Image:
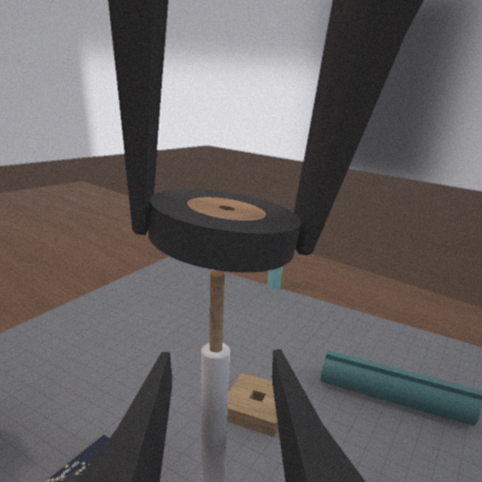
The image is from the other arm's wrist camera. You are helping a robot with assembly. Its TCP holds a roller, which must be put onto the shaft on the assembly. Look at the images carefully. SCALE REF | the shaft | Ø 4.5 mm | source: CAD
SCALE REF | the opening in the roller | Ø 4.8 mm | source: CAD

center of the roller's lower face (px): (221, 243)
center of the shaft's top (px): (217, 273)
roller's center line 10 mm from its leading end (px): (226, 210)
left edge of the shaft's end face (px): (210, 273)
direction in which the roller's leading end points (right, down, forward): [-0.15, 0.88, 0.45]
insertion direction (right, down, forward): [-0.04, 0.88, 0.47]
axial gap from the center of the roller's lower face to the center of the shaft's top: 9.4 mm
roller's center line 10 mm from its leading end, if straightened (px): (222, 210)
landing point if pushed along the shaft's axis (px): (221, 273)
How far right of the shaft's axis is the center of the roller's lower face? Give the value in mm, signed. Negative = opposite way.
1.2
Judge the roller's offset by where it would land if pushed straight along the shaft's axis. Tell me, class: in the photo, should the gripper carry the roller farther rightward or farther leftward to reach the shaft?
It should carry it farther leftward.
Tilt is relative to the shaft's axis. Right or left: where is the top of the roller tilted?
right
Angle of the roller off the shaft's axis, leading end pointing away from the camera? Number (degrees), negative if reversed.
-1
